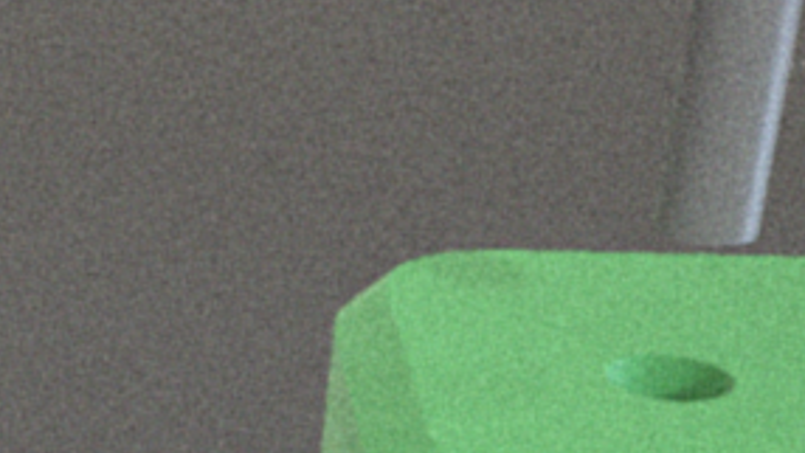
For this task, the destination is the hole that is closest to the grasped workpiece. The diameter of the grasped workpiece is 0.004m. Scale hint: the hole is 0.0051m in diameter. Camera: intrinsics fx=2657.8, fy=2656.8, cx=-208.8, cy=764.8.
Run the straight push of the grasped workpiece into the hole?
Yes. It's lined up and straight, so slide it straight in.

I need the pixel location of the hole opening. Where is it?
[670, 377]

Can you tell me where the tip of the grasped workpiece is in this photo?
[704, 228]

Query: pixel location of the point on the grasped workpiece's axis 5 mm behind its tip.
[727, 104]

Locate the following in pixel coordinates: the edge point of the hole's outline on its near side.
[666, 400]

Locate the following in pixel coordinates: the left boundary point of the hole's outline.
[605, 370]

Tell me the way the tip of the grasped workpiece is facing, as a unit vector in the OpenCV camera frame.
[0.00, 0.86, 0.51]

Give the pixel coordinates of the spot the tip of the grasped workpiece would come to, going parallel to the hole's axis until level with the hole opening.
[678, 377]
